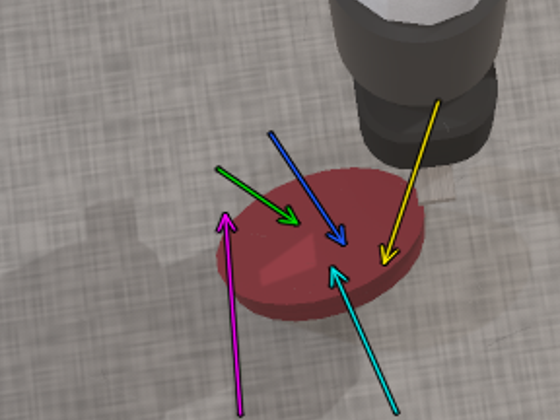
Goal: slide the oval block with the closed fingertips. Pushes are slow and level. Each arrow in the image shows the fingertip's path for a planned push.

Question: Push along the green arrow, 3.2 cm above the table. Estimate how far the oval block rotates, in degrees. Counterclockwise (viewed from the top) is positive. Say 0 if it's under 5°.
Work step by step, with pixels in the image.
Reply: The push goes from (218, 168) to (296, 223).
In the image, it goes mostly right.
The center of mass is at (324, 246). Projected to the push's height, it's at (322, 240).
The push's line passes through the center of mass.
Pushing right, through the center of mass, slides it with almost no turn.
Answer: 0
